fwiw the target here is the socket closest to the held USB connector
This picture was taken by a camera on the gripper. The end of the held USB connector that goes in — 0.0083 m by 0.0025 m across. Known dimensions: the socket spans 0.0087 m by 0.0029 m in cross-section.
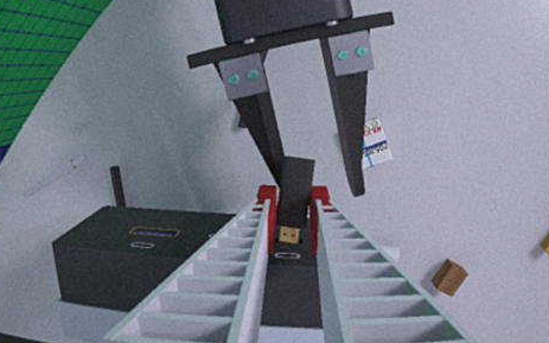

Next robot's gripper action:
Tilt the held USB connector's rear end 5° left and 6° closer to the camera, pivoting on its leading end. Roll it 6° counterclockwise, as seen from its rear end. Shift the held USB connector 1.3 mm closer to the camera. Then guide it straight in.
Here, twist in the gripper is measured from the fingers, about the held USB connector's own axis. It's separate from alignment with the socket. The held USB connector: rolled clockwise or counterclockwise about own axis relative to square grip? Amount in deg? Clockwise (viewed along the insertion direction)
Unclear from this view: probably between 20° clockwise and 9° counterclockwise. I'd look again from closer, or from another side.
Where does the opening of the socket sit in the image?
[287, 255]
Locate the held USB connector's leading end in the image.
[288, 241]
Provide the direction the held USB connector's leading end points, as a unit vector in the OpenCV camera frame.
[-0.13, 0.98, 0.13]
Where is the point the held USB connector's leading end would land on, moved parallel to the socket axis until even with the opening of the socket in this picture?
[287, 254]
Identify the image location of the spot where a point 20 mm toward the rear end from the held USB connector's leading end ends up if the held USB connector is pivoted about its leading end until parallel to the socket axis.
[290, 196]
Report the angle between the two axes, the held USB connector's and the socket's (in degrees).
8
